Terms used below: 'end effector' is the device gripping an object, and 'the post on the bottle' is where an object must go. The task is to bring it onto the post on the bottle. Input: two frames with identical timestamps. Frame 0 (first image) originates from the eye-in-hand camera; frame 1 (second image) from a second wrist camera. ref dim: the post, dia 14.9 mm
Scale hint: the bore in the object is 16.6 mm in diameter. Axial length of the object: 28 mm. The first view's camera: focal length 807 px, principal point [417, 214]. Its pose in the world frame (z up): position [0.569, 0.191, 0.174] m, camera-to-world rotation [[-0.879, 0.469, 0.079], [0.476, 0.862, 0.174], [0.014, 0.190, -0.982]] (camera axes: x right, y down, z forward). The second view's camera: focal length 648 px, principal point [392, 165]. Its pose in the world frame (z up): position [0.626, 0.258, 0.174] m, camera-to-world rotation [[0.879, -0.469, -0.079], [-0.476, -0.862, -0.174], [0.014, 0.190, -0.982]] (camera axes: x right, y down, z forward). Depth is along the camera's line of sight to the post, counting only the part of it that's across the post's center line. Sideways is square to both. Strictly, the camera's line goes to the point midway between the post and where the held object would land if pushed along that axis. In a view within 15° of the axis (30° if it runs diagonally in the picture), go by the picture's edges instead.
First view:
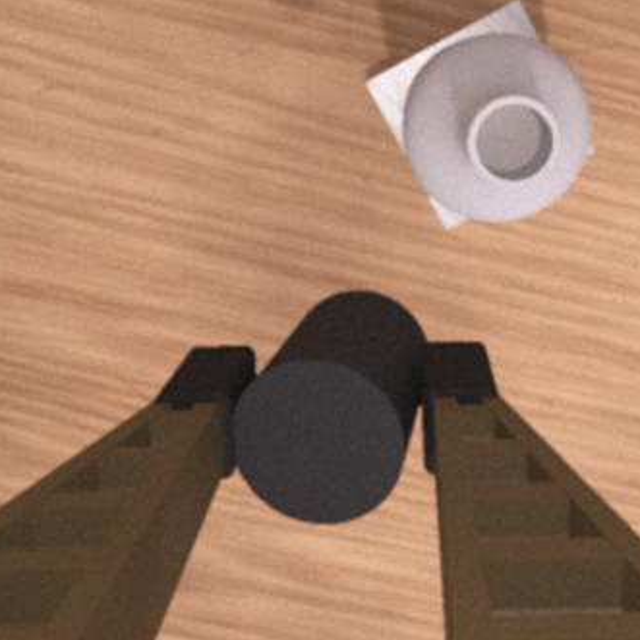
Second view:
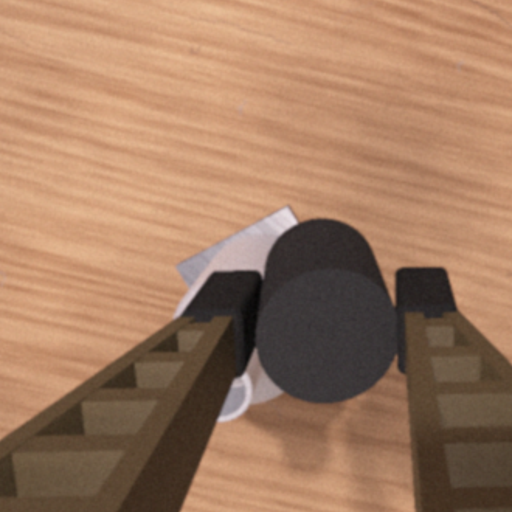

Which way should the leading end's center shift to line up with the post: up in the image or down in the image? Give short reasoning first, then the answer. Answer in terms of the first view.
Leading end at [361, 355], post at [514, 142]
Gap along the axis ≈ 11.5 mm
Pushed straight on, it lands at [365, 330]
Its miss has a component of 187.0 px down in the image
Scale that way ≈ 6.08 px/mm
Offset = 187.0 / 6.08 = 30.8 mm
Answer: up
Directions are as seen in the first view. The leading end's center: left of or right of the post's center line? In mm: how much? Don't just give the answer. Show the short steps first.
Leading end at [361, 355], post at [514, 142]
Gap along the axis ≈ 11.5 mm
Pushed straight on, it lands at [365, 330]
Its miss has a component of 147.9 px left
Scale that way ≈ 6.25 px/mm
Offset = 147.9 / 6.25 = 23.7 mm
Answer: left, 23.7 mm
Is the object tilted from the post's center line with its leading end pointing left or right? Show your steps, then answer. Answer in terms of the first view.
Leading end at [361, 355]
20 mm back along its center line: [331, 414]
If it were straight, that would be at [353, 413]
The difference has a component of 21.4 px left
At about 8.0 px/mm, that's 21.4 / 8.0 = 2.7 mm
Its back end leans asin(2.7 / 20) = 8° that way, so its leading end points right
Answer: right
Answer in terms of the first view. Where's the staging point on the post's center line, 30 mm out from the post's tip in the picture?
[547, 168]
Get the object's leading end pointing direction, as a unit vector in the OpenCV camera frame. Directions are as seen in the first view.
[0.12, -0.20, 0.97]
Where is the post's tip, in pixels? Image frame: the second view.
[217, 390]
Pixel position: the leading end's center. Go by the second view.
[321, 271]
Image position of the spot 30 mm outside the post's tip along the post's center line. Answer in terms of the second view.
[171, 487]
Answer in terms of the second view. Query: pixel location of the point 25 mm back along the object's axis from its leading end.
[327, 328]
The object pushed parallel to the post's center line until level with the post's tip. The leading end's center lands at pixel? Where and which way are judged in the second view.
[326, 251]
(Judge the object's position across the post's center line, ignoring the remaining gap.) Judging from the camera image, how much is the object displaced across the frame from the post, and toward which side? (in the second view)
10.3 mm toward the right
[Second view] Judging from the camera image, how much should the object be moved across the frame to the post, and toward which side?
10.3 mm toward the left
